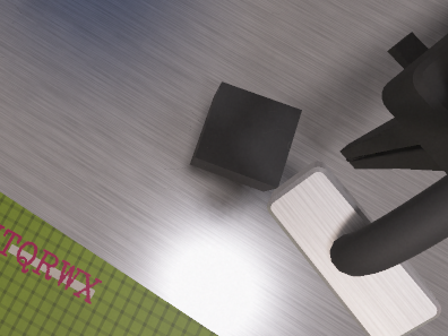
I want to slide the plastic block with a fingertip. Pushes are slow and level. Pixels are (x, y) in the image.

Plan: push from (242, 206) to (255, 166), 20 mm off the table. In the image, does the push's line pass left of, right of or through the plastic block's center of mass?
Right of it

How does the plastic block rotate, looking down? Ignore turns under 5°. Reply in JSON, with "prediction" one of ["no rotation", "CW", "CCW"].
{"prediction": "CCW"}
